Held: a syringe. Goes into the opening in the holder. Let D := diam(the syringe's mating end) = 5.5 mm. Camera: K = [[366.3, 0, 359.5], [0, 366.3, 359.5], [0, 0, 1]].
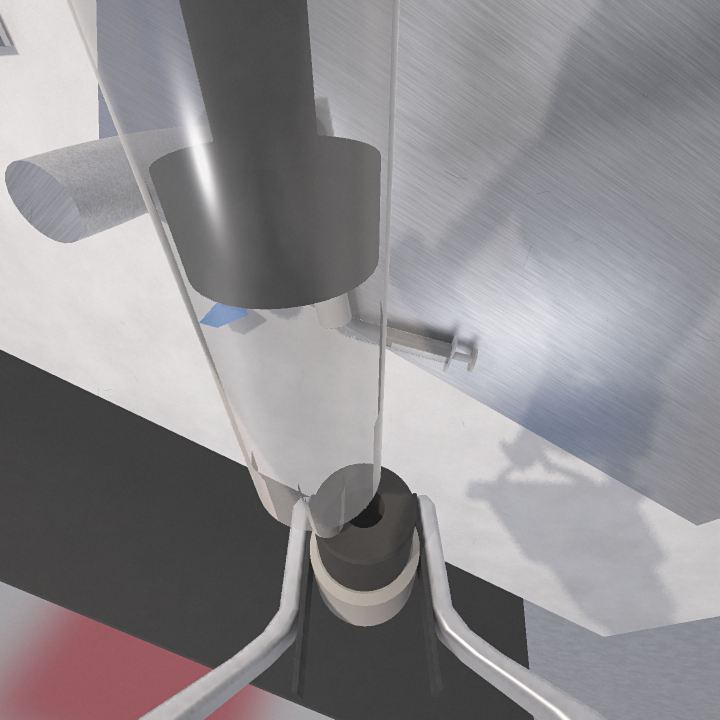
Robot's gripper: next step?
Shift the syringe 5.2 mm to the right and 2.3 mm further from the camera. Then guide it straight in.
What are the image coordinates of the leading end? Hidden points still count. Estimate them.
[327, 521]
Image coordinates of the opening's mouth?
[363, 507]
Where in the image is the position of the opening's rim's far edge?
[361, 488]
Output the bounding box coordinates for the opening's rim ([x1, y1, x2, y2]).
[343, 488, 384, 527]
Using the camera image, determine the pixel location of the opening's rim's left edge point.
[343, 509]
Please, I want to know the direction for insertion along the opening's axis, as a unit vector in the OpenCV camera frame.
[0.02, 0.75, 0.66]
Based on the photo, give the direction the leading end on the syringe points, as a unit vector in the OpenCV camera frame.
[0.02, 0.75, 0.66]
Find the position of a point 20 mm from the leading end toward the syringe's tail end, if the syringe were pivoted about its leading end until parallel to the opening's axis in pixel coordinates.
[312, 427]
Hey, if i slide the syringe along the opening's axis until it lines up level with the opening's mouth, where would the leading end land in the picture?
[328, 527]
